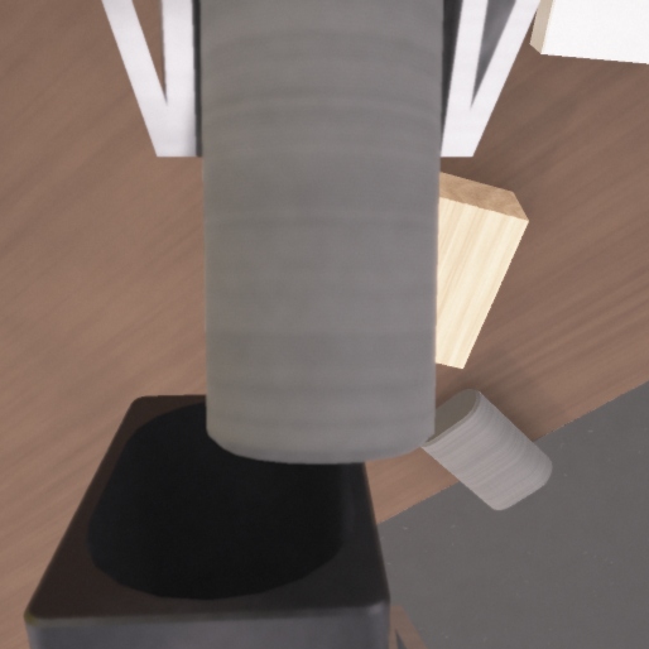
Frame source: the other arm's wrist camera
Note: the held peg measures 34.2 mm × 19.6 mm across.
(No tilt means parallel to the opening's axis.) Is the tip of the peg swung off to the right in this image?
No.

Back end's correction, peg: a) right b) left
b

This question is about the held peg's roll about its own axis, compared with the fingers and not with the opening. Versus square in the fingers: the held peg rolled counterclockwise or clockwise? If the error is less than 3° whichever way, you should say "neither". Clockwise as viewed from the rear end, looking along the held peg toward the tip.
clockwise

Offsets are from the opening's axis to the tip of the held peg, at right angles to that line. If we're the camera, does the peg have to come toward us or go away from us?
toward us

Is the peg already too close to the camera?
No

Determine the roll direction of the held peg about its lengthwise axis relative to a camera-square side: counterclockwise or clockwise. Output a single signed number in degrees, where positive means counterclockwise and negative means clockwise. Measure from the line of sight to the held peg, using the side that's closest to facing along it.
+2.1

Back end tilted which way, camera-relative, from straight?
Away from the camera.

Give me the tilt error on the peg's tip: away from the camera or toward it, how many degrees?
Toward the camera, 14.6°

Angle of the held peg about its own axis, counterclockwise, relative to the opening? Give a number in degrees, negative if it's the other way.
+0.5

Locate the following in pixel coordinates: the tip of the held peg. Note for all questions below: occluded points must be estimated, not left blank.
(317, 425)

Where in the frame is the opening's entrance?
(229, 474)

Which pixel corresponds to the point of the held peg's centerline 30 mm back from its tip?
(318, 104)

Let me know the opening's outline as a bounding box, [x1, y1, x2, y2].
[85, 398, 353, 599]

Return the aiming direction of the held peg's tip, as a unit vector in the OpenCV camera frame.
[0.00, 0.99, 0.12]

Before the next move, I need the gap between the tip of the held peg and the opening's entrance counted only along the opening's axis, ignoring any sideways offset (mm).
4 mm

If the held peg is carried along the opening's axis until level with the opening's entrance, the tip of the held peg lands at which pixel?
(318, 463)

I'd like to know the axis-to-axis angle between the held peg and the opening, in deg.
14.7°
